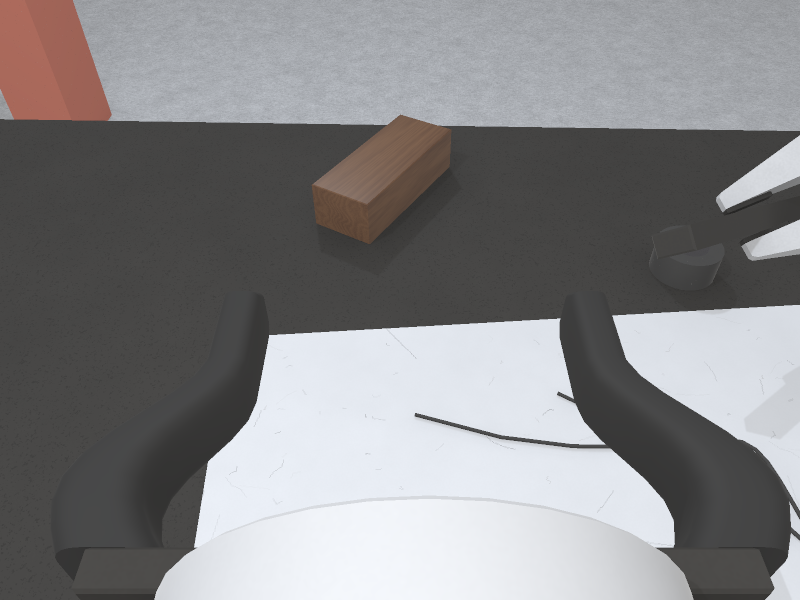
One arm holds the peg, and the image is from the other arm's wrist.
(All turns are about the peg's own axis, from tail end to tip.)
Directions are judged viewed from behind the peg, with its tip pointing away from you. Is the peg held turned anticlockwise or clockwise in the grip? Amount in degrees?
Anticlockwise, 15°
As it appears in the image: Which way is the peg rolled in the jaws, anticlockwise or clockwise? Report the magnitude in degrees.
Clockwise, 15°
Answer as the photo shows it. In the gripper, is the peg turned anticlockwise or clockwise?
Clockwise
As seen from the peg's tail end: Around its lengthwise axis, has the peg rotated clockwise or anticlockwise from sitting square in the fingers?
Anticlockwise
